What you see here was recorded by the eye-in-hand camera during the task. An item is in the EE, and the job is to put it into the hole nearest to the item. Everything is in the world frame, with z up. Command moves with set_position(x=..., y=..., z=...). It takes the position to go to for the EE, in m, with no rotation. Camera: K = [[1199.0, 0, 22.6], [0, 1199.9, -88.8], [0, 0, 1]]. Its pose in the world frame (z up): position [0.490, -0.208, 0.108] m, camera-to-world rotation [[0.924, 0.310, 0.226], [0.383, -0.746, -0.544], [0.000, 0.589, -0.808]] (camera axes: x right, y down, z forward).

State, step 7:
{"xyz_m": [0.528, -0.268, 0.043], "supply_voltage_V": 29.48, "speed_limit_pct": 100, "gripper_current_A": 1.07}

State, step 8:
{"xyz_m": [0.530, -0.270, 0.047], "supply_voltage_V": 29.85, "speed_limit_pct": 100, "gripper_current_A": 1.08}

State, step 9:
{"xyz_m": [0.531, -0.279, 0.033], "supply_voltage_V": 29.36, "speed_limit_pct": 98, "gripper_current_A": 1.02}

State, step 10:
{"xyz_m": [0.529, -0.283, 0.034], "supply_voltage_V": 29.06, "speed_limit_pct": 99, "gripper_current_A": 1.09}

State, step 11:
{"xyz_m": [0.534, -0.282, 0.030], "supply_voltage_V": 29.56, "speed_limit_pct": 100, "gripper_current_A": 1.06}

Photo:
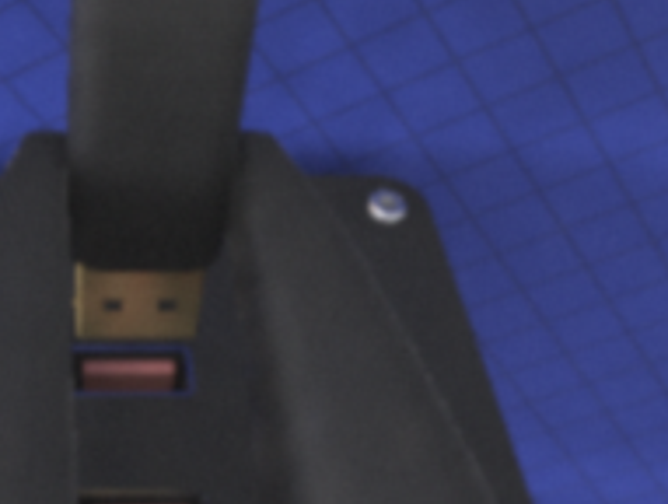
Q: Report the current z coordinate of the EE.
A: 0.030 m
